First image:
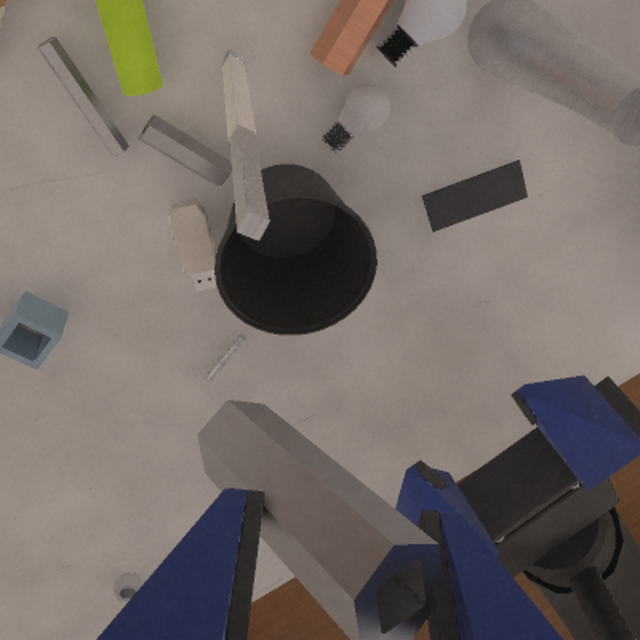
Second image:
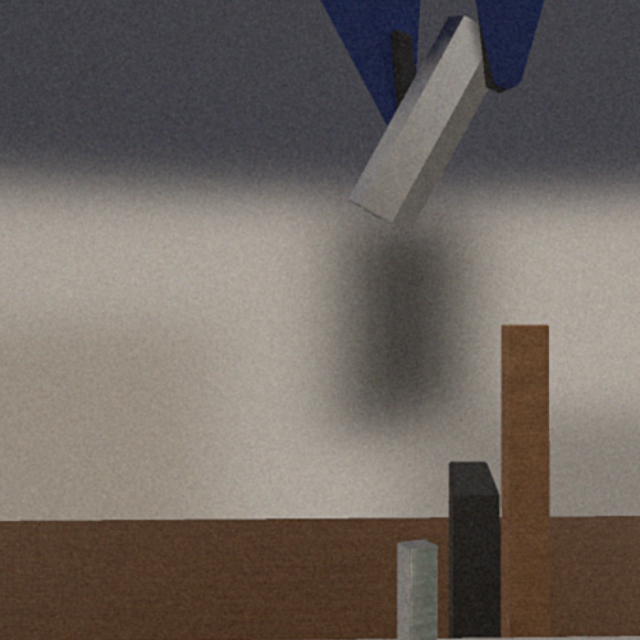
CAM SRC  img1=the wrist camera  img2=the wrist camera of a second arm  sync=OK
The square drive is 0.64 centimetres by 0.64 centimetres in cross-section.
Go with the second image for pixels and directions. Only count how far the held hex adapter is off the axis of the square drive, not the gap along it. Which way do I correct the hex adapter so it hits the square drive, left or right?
right
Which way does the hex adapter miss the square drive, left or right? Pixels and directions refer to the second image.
left
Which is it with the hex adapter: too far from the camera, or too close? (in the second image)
Too far from the camera, 1 mm.
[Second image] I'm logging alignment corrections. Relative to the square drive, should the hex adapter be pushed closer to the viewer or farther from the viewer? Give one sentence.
It should be pushed closer to the viewer.
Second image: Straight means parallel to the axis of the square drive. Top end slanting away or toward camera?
toward
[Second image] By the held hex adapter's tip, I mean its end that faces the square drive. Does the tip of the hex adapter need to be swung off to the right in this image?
Yes.
